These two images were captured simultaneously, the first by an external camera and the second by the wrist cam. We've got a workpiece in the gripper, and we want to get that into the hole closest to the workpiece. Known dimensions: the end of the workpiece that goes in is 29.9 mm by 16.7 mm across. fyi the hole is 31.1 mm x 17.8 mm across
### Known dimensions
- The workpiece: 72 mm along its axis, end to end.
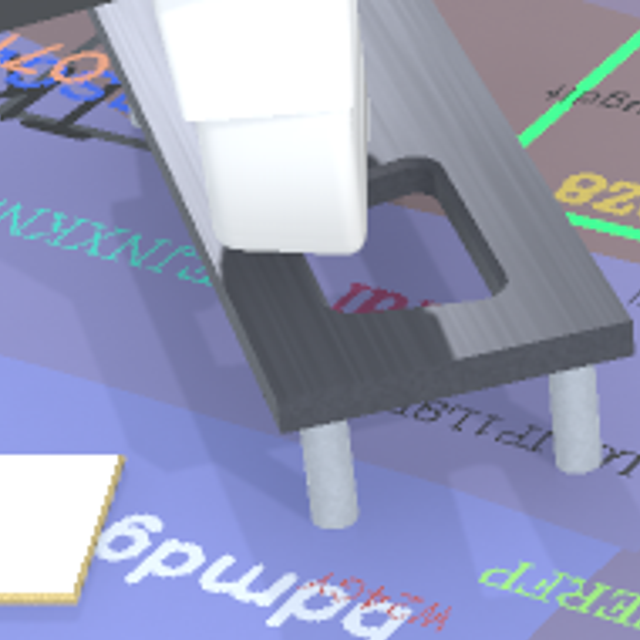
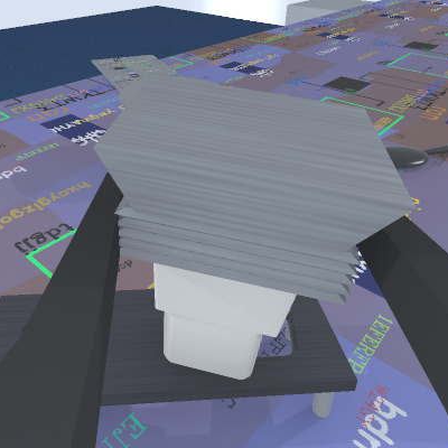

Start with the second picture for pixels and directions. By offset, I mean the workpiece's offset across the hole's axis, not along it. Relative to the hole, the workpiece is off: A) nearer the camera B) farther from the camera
A
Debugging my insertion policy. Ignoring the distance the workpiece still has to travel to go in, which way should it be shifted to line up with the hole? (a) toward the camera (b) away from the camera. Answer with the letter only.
b
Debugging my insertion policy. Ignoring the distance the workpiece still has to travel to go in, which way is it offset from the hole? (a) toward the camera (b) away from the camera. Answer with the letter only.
a
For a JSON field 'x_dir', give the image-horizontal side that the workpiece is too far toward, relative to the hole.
left
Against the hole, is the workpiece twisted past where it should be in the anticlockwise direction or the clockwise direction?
clockwise
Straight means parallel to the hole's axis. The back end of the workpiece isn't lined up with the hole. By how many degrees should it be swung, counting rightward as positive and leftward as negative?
-5°
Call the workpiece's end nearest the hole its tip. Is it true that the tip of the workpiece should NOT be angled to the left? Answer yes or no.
yes
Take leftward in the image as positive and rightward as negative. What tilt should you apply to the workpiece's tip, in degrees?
-5°
